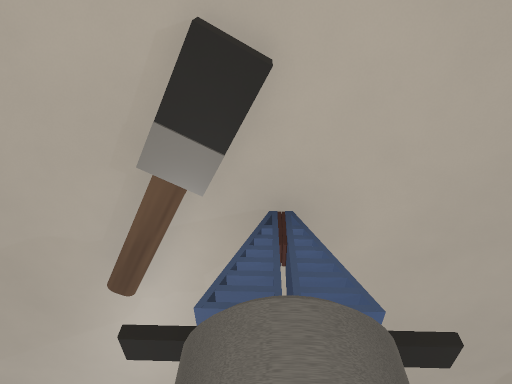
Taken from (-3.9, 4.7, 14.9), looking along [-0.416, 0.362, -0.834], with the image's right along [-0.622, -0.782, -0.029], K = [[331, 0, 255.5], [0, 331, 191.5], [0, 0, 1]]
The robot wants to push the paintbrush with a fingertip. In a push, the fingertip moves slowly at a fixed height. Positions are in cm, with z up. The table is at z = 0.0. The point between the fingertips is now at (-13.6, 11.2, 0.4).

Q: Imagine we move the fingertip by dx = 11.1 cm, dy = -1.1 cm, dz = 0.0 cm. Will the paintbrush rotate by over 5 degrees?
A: Yes.

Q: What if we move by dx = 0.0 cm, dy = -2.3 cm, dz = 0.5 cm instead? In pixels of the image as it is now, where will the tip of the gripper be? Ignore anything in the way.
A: (317, 206)

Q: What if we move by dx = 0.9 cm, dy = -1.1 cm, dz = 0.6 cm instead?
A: (287, 207)
